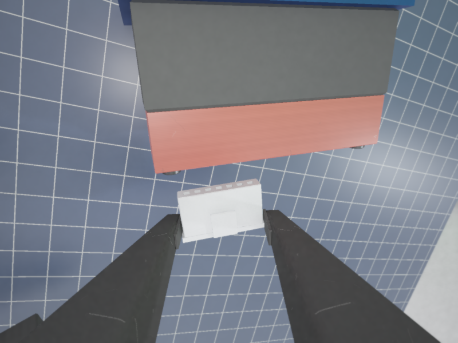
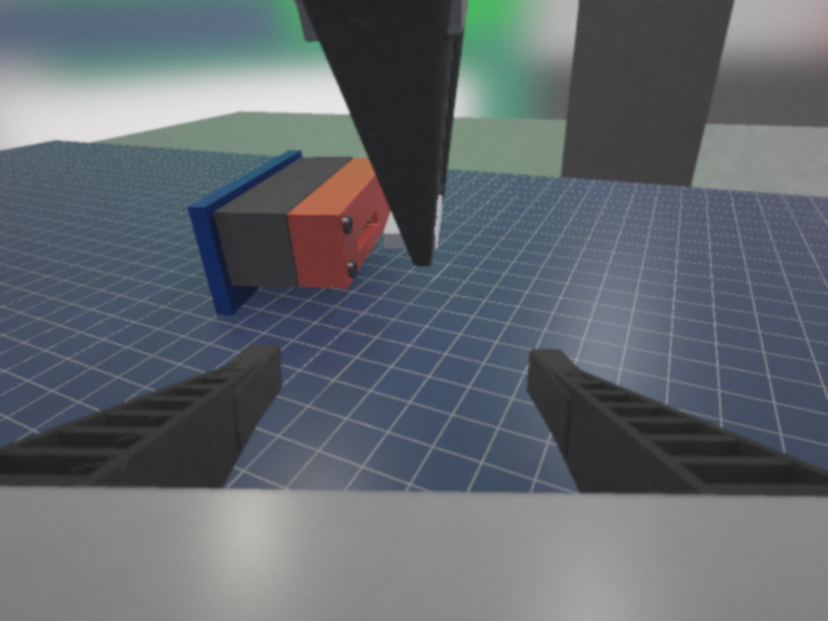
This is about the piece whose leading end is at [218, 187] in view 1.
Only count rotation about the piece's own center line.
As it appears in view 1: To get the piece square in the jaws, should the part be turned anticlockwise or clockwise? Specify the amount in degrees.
10° clockwise
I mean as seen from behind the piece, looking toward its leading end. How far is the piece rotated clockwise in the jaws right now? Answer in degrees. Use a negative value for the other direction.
10
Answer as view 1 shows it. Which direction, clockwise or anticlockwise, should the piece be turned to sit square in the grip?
Clockwise
